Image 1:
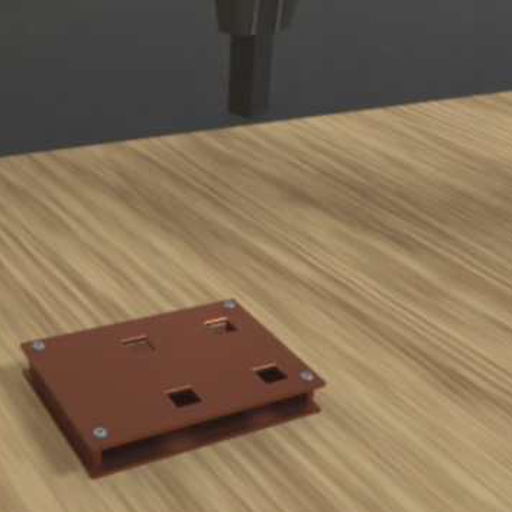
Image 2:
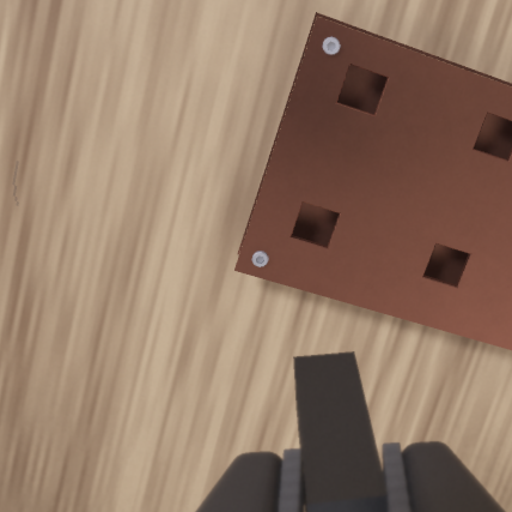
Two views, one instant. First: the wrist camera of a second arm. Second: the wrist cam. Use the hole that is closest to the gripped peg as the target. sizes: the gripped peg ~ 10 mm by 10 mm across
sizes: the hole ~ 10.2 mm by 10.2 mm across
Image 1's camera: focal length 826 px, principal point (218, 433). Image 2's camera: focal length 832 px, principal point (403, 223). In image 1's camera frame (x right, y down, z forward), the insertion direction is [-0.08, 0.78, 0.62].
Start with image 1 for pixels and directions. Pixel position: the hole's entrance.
(221, 326)
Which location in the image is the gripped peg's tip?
(247, 112)
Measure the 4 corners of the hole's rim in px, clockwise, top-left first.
(205, 322), (226, 317), (238, 329), (217, 334)
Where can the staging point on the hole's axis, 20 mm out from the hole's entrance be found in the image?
(226, 282)
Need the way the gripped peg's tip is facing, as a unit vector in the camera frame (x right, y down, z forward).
[-0.03, 0.77, 0.64]
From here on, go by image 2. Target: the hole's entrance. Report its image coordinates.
(315, 225)
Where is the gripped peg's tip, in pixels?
(325, 380)
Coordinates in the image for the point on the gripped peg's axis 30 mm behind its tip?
(343, 496)
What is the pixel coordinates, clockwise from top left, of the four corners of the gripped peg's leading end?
(293, 356), (354, 351), (355, 404), (296, 409)
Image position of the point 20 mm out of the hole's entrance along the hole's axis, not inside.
(317, 251)
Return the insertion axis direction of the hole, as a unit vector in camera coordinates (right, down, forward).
[-0.12, -0.32, 0.94]
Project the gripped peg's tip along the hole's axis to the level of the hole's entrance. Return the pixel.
(315, 217)
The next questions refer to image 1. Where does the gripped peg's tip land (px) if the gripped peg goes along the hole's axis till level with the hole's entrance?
(226, 328)
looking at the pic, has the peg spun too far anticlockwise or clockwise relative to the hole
anticlockwise
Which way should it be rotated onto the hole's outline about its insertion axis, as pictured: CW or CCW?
CW
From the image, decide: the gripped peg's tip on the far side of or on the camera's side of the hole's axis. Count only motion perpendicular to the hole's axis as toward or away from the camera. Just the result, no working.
Camera's side
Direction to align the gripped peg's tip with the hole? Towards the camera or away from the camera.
Away
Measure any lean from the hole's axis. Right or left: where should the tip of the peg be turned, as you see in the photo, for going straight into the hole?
left
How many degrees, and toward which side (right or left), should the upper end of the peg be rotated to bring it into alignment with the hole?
3° to the right
